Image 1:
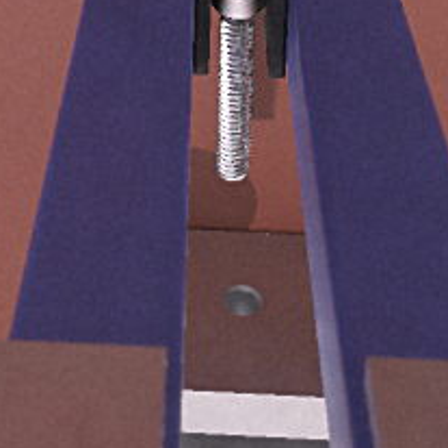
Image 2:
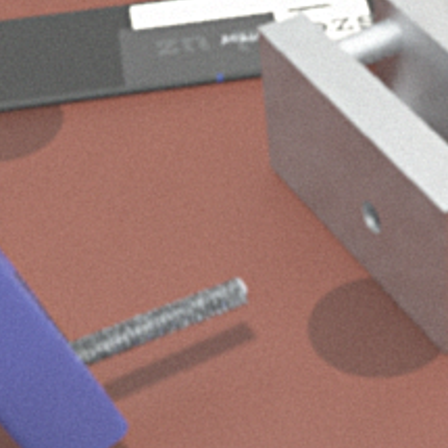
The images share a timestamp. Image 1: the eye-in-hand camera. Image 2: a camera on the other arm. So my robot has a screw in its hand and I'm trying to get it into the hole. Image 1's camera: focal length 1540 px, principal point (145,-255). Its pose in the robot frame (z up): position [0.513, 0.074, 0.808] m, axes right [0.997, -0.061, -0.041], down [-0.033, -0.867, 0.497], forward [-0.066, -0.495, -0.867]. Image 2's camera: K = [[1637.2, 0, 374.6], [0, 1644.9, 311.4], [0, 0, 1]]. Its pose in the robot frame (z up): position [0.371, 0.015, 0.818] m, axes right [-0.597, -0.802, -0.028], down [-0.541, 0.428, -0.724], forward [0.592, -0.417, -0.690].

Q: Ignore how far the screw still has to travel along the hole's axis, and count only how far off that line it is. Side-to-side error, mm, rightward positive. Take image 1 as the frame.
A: -2.4 mm
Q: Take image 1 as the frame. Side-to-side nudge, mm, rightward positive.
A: 2.4 mm
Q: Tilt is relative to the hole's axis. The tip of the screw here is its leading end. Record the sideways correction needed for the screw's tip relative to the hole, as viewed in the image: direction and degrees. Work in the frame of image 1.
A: Left, 2°
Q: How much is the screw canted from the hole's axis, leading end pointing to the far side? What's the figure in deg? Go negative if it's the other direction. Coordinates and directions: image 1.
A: +4
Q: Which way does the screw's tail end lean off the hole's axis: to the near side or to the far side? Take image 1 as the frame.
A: near side
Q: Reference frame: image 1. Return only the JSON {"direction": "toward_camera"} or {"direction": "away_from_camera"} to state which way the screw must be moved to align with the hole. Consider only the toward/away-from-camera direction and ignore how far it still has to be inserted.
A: {"direction": "toward_camera"}
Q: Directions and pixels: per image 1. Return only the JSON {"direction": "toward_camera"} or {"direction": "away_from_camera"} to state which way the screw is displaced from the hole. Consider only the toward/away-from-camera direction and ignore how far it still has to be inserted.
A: {"direction": "away_from_camera"}
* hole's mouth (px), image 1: (242,300)
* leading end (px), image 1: (232,168)
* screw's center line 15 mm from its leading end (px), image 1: (235,79)
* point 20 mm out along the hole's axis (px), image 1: (252,184)
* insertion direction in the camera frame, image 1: [-0.03, 0.87, 0.50]
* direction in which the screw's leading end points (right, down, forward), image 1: [0.01, 0.83, 0.56]
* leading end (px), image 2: (241,291)
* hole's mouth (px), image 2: (371,216)
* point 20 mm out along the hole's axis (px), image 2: (241,271)
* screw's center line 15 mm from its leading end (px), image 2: (138,331)
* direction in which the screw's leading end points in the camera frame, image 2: [0.83, -0.34, 0.44]
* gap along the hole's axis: 21.4 mm
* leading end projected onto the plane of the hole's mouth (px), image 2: (380,231)
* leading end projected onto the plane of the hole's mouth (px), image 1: (223,293)
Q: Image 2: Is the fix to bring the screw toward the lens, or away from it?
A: Away from the lens, 1.0 mm.
